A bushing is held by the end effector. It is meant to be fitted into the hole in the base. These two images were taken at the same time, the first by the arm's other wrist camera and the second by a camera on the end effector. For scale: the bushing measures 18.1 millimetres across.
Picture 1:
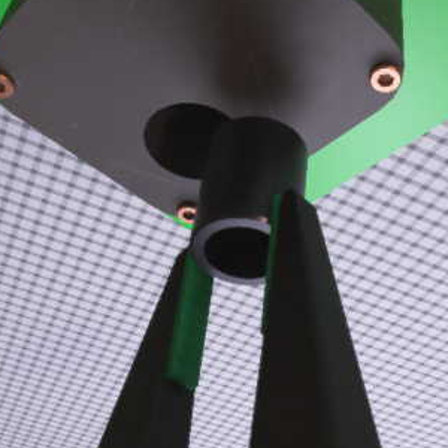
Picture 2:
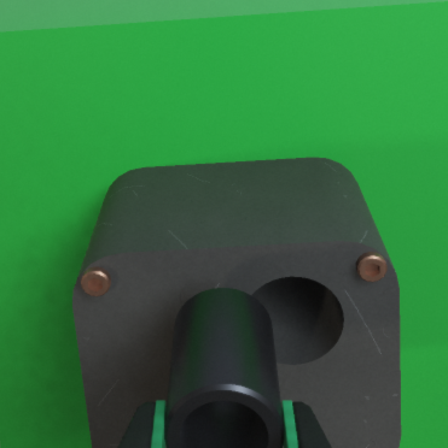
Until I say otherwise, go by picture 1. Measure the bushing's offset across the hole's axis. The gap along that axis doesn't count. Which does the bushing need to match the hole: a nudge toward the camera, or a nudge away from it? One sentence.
It needs a nudge away from the camera.
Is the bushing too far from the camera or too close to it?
Too close to the camera, by 8.1 mm.
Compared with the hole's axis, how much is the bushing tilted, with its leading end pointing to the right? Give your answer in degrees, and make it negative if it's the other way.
0
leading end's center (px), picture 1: (257, 154)
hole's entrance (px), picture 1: (194, 143)
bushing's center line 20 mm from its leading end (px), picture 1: (246, 239)
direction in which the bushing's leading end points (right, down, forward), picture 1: [0.09, -0.77, 0.63]
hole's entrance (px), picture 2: (292, 321)
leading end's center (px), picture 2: (223, 331)
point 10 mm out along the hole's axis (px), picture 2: (298, 358)
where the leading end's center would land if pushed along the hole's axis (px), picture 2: (223, 301)
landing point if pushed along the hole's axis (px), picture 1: (262, 124)
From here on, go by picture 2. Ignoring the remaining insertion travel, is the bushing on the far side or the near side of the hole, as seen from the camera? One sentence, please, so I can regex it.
It is on the near side.
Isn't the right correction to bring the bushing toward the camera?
No
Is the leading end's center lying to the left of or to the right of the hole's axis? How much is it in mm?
left, 13.3 mm
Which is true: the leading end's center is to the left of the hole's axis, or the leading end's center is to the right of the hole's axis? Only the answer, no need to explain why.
left
